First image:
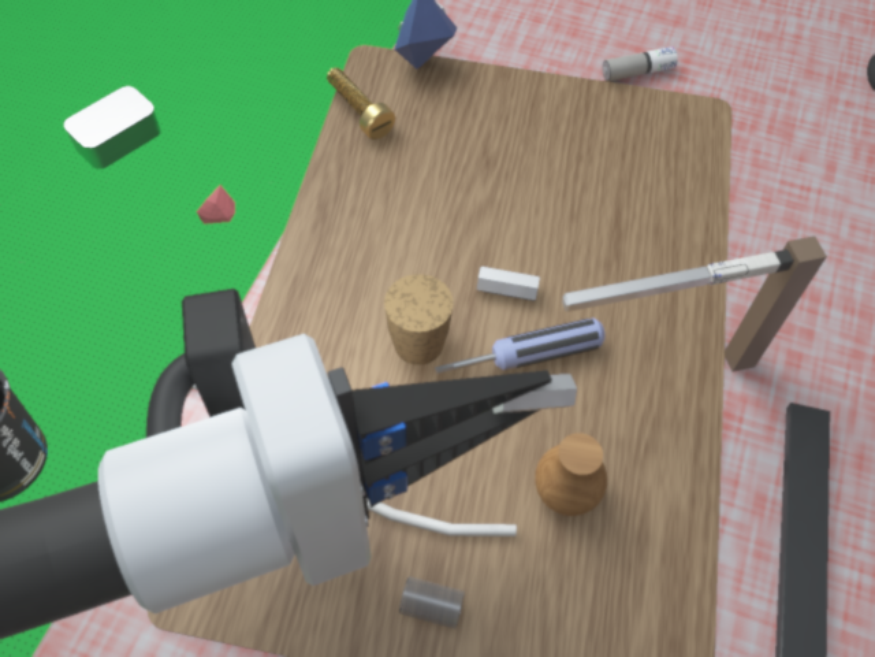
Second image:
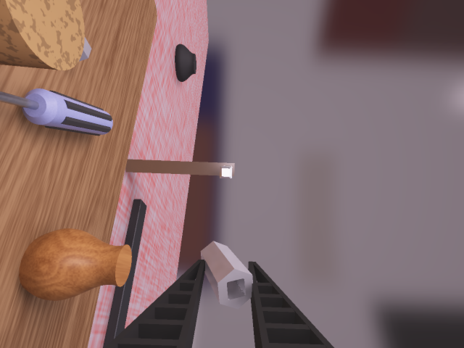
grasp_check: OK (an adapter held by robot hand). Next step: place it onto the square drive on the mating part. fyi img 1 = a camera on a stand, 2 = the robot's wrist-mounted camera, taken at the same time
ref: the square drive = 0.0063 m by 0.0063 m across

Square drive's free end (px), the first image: (564, 303)
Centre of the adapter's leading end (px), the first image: (568, 390)
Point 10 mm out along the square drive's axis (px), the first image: (542, 307)
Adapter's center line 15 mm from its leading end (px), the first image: (537, 393)
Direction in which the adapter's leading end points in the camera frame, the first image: [0.92, -0.03, 0.38]
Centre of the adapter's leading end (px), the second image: (214, 256)
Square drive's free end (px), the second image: (225, 172)
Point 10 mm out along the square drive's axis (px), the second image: (225, 173)
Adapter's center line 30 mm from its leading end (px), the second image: (232, 283)
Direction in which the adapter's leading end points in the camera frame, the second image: [-0.30, -0.05, 0.95]
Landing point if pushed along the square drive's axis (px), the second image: (215, 249)
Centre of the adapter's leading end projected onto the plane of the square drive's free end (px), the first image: (591, 385)
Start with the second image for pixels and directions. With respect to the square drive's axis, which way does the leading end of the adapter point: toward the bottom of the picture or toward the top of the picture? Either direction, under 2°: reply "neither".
neither
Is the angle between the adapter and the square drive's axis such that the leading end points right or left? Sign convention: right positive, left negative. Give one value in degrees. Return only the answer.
-17
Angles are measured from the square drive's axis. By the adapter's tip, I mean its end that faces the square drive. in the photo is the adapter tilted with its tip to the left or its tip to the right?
left
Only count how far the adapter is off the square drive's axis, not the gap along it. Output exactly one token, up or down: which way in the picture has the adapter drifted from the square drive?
down
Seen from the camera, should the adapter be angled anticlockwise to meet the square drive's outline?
No
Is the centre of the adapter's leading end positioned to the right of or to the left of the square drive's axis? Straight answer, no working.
Left
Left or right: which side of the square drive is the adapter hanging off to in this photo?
left
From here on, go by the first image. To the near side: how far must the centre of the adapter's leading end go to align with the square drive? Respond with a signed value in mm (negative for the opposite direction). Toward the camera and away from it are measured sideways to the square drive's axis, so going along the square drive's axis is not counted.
-16
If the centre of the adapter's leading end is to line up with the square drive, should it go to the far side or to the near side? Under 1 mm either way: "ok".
Far side
